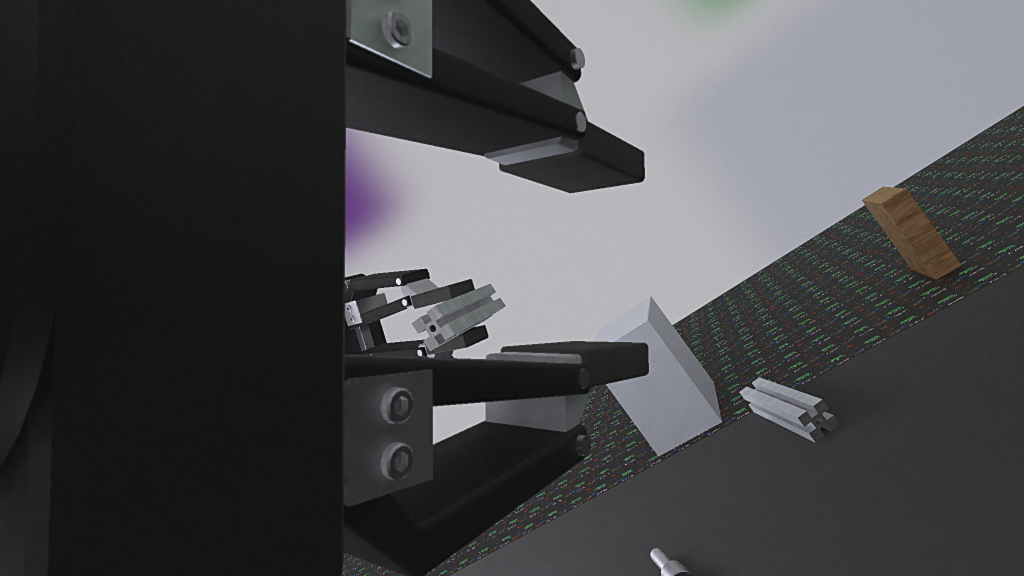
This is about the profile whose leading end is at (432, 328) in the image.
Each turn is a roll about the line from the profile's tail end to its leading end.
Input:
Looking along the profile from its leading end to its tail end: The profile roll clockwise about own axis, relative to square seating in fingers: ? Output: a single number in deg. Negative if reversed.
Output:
-19
